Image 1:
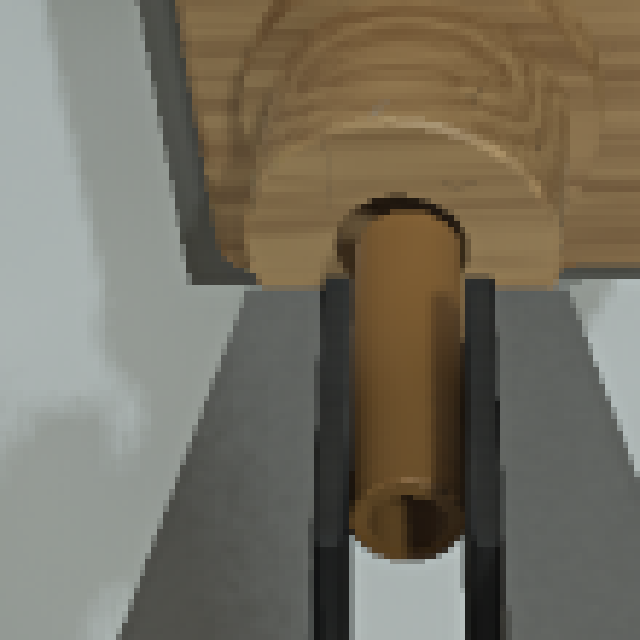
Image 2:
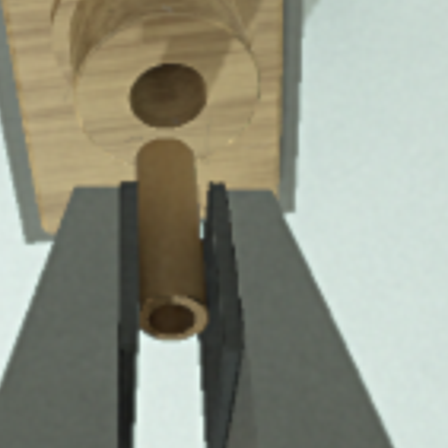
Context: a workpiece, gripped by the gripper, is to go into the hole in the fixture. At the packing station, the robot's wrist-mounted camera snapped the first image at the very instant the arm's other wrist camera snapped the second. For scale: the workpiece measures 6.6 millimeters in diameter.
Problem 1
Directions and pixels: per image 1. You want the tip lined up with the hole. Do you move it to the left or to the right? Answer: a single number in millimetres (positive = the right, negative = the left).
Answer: -0.4

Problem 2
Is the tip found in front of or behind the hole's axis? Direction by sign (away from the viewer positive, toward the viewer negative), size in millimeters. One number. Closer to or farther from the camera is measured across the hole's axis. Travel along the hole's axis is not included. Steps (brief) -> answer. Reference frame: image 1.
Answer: Image 1: tip at (407, 251), hole at (402, 247)
Image 2: tip at (165, 161), hole at (168, 96)
Let g be the gap along the axis, d the offset away from image 1's camera, and s the offset to the right in image 1
s ≈ 0.4 mm
In image 1 it looks 0.2 mm out along the axis: 0.66 g + 0.75 d = 0.2
In image 2 it looks 6.8 mm out along the axis: 0.58 g - 0.77 d - 0.27 s = 6.8
Solving: g = 5.7 mm, d = -4.7 mm
Final answer: -4.7
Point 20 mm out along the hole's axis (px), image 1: (370, 469)
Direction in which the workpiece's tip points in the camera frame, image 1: [0.00, -0.54, 0.84]
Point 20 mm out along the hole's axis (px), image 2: (195, 216)
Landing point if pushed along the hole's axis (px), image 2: (159, 130)
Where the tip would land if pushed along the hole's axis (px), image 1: (415, 193)
